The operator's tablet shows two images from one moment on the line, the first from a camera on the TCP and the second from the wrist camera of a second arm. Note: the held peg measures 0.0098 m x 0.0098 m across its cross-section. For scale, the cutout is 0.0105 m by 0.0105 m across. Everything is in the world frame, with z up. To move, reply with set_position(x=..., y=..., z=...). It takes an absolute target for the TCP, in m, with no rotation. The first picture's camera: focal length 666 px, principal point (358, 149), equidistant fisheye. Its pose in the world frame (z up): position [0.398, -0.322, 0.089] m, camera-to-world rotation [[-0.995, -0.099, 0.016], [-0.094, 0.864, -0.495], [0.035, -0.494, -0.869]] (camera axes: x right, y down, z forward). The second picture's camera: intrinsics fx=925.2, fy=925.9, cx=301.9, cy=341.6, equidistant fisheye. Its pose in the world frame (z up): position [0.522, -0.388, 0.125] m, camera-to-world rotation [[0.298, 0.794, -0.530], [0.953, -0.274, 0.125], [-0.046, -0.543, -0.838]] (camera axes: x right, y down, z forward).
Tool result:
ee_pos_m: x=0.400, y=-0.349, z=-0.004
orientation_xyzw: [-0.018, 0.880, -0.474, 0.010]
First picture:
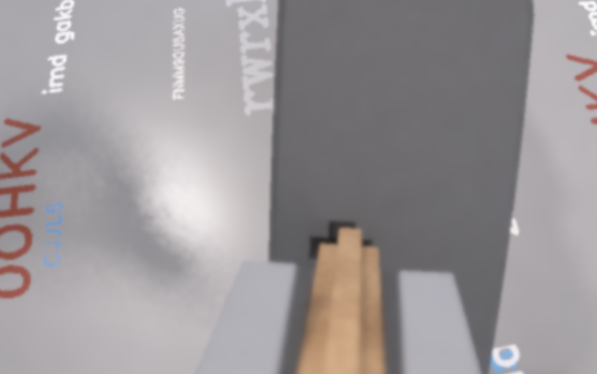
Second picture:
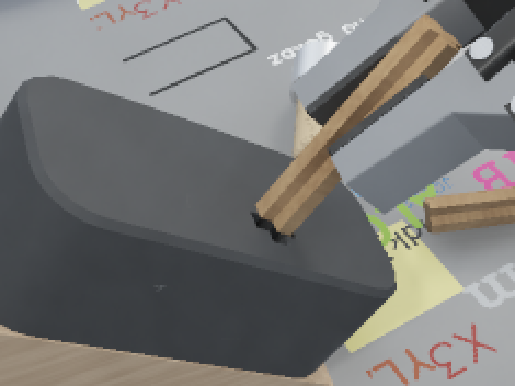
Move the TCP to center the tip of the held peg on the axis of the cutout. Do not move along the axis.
set_position(x=0.401, y=-0.349, z=-0.004)
